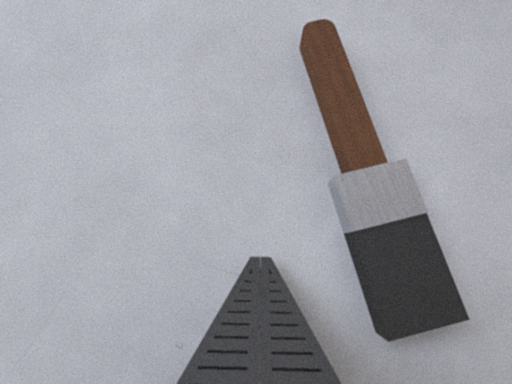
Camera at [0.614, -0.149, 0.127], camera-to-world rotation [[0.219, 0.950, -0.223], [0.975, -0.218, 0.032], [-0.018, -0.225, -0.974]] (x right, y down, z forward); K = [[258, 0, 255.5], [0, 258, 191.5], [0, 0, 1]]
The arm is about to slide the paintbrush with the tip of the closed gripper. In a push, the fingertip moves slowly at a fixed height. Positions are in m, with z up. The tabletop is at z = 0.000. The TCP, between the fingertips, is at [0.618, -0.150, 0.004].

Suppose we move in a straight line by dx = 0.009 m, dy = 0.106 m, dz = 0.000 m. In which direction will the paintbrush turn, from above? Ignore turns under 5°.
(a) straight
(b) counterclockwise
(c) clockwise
b

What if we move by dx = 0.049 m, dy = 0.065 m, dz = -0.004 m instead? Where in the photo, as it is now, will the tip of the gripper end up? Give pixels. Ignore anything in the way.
[429, 341]

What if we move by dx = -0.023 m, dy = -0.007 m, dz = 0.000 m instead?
[235, 216]

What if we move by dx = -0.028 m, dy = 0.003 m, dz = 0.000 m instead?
[254, 202]
